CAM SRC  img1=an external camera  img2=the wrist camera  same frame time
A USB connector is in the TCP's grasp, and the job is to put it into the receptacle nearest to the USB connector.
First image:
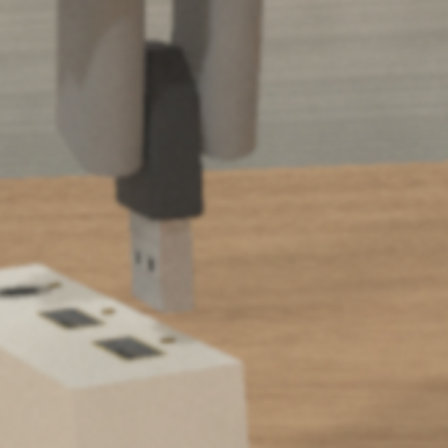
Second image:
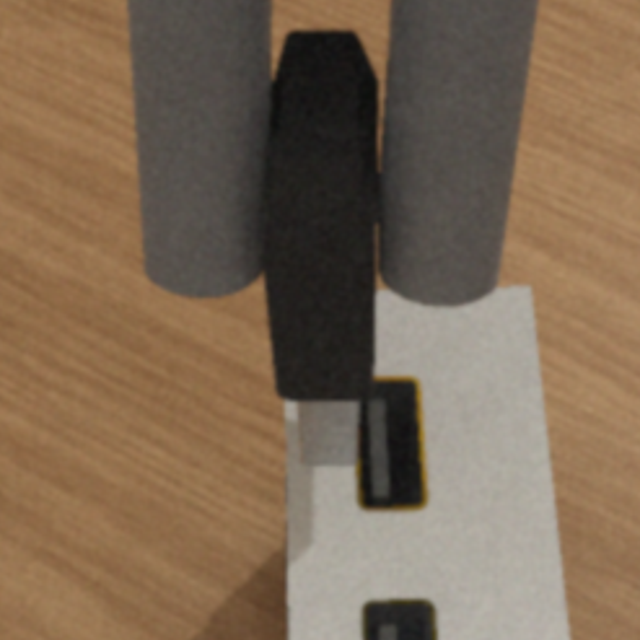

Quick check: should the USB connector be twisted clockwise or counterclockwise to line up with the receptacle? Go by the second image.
counterclockwise

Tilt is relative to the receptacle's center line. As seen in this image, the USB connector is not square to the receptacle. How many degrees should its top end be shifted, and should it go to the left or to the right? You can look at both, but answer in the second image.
1.9 degrees, to the right

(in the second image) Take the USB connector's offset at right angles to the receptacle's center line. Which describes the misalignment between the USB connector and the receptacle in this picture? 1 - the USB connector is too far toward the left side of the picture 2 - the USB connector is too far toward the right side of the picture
1

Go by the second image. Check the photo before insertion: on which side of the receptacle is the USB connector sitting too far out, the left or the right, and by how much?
The left, 5 mm
